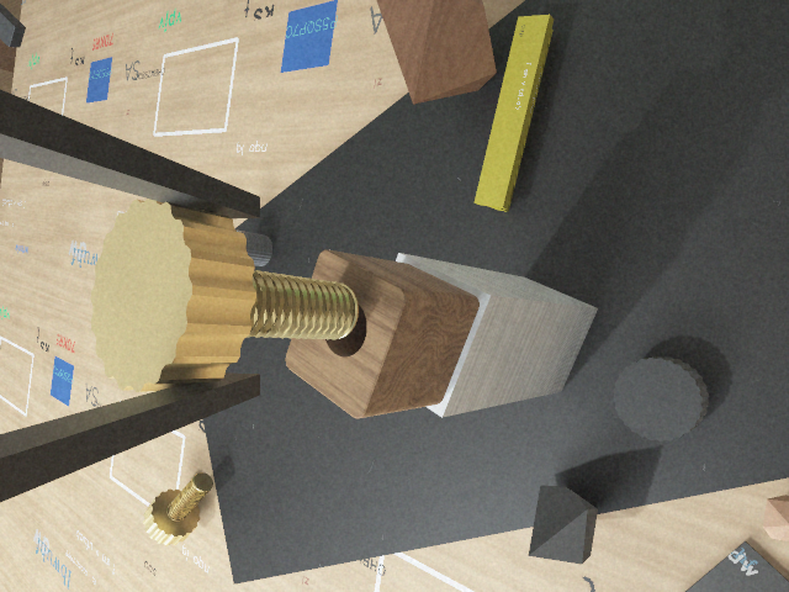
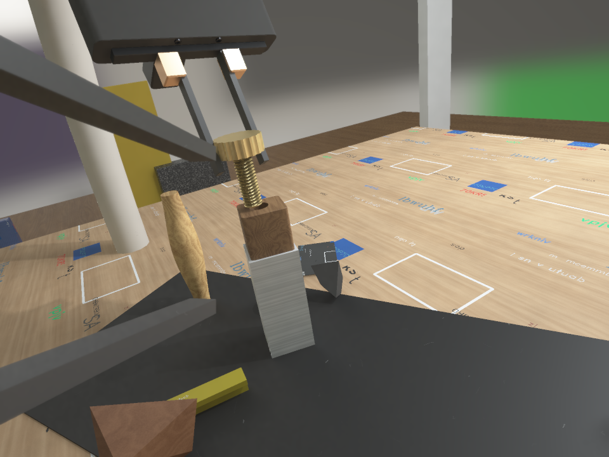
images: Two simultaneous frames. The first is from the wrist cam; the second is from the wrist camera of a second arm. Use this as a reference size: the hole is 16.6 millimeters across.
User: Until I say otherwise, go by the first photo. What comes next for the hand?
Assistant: Move the held component 4.5 mm toward the bottom of the picture. Then guide it straight in.

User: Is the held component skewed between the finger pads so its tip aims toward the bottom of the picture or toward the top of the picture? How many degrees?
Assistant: 4.8° down
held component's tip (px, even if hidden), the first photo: (338, 311)
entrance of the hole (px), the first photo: (344, 327)
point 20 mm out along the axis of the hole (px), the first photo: (291, 326)
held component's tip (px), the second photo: (253, 204)
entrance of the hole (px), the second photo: (258, 206)
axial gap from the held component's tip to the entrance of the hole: 3.1 mm
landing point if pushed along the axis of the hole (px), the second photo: (254, 207)
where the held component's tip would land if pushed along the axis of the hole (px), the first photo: (346, 311)
